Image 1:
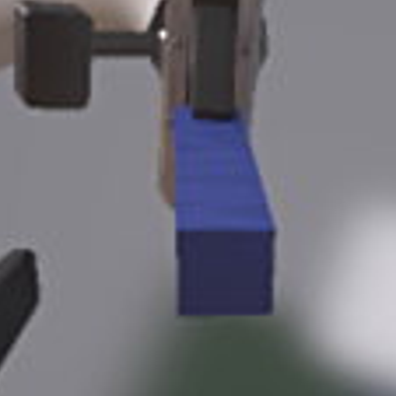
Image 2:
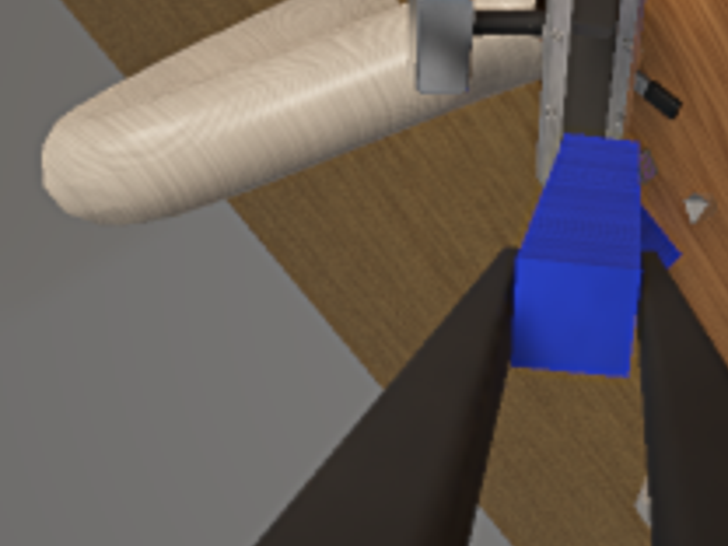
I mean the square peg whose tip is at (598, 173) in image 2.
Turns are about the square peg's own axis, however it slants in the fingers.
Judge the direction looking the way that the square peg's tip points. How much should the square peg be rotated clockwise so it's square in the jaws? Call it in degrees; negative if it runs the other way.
-4.3
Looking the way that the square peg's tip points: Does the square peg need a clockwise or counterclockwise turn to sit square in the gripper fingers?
Counterclockwise
